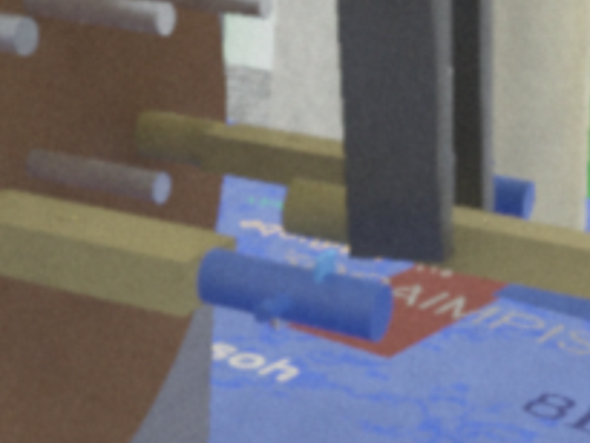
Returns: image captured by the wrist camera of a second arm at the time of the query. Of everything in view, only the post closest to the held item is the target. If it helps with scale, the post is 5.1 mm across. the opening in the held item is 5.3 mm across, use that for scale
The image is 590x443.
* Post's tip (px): [161, 188]
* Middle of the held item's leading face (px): [289, 205]
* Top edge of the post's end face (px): [164, 173]
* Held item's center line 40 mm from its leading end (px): [527, 252]
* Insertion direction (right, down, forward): [-0.93, -0.19, 0.31]
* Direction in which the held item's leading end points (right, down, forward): [-0.97, -0.19, 0.17]
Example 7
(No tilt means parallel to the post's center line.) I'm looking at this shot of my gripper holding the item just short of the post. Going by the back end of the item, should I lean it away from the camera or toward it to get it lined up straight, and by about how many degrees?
Toward the camera, 8.5°
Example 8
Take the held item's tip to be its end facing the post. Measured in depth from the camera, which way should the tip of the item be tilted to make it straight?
Away from the camera
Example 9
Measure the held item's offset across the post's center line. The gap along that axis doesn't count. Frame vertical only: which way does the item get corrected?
Toward the bottom
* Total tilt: 8.5°
